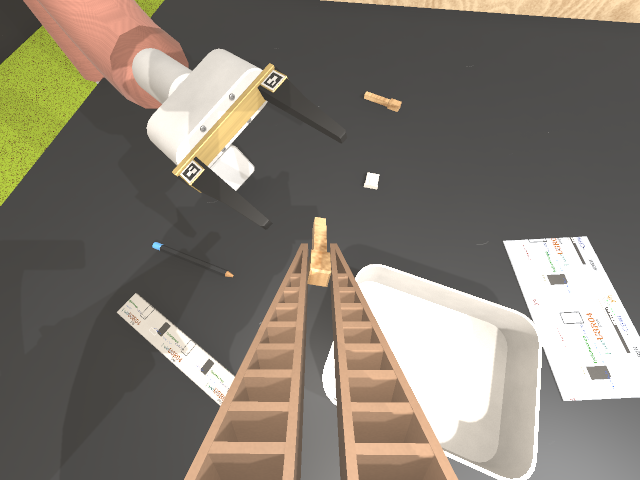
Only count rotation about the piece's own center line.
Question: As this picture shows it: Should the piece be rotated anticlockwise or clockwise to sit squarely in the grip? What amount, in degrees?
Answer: 11.3° anticlockwise

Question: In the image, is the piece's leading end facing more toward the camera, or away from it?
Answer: away
